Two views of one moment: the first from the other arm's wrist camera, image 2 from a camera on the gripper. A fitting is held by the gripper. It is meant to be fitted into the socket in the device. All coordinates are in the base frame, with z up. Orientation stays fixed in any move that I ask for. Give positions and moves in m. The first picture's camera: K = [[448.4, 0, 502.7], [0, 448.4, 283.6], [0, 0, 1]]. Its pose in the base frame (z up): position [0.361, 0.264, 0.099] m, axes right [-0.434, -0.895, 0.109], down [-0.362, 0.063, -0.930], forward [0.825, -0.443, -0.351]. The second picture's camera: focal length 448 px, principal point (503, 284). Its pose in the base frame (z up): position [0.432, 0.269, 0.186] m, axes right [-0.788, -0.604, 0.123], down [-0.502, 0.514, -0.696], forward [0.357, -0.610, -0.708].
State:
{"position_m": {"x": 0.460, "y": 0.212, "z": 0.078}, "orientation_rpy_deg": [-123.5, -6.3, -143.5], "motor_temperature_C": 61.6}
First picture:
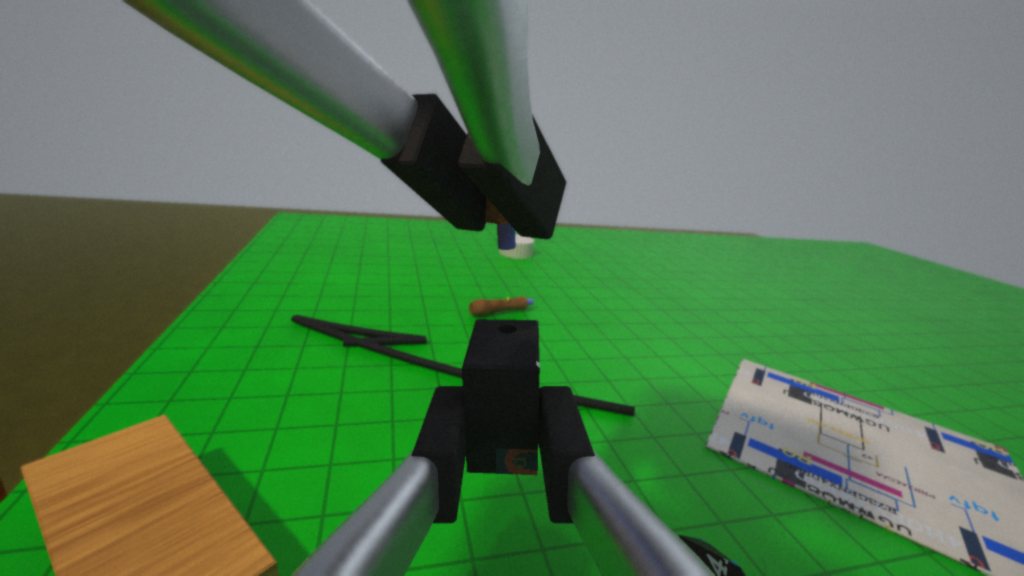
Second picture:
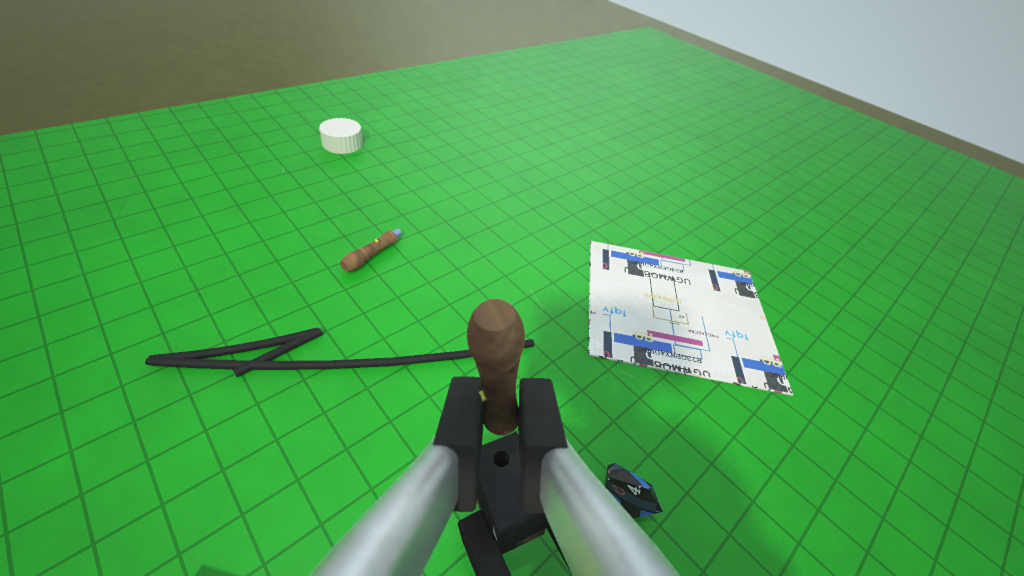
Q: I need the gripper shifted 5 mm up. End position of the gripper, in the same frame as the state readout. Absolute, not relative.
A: {"x": 0.460, "y": 0.212, "z": 0.083}

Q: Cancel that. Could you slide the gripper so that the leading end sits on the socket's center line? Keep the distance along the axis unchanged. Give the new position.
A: {"x": 0.460, "y": 0.212, "z": 0.078}
